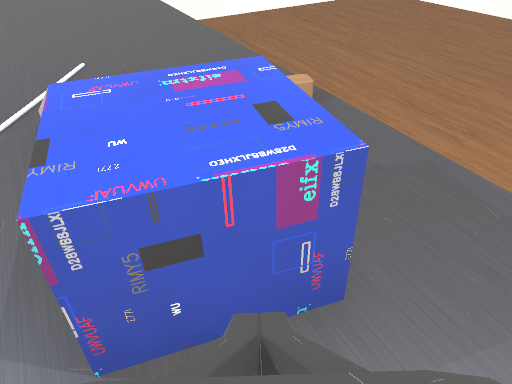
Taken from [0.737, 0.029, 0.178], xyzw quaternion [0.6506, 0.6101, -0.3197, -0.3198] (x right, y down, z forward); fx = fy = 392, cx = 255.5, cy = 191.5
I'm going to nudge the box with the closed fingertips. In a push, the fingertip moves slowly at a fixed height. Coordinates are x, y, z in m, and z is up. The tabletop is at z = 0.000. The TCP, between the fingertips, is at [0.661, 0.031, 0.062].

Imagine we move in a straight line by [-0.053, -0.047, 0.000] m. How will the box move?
It slides, and turns clockwise by about 15° (seen from above).
